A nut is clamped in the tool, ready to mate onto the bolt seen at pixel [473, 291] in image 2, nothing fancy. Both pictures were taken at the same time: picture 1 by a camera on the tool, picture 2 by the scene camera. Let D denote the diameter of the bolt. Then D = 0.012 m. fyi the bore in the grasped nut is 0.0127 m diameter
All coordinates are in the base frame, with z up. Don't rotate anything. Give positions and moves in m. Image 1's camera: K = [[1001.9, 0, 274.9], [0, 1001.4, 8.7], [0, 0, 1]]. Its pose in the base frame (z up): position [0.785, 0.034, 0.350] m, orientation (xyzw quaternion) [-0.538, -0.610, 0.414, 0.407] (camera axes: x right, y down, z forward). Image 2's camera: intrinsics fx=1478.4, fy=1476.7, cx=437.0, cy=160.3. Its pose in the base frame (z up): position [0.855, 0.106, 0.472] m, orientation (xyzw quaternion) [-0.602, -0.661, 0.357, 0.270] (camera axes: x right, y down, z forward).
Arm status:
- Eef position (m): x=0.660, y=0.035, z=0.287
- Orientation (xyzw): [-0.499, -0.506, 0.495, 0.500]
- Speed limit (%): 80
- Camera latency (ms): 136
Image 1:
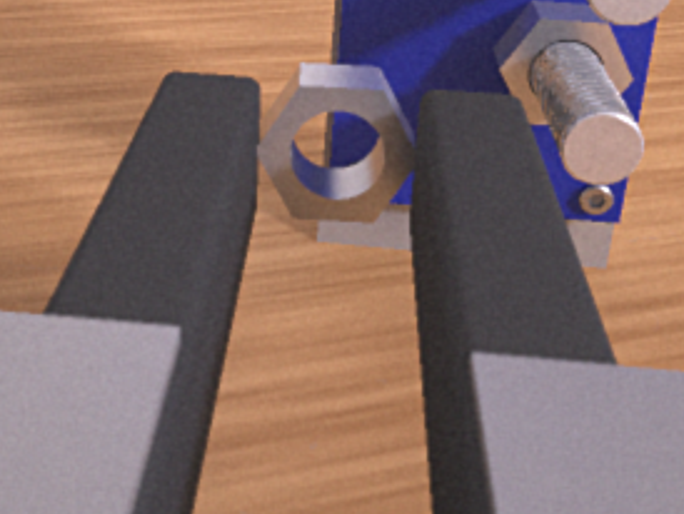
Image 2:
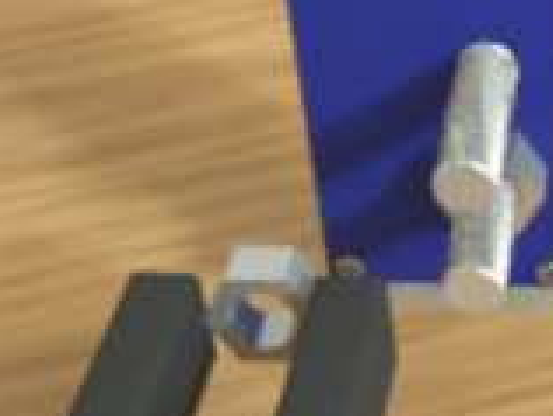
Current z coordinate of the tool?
0.287 m
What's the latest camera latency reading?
136 ms
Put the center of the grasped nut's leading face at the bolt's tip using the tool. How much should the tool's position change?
x=-0.001, y=0.038, z=0.000
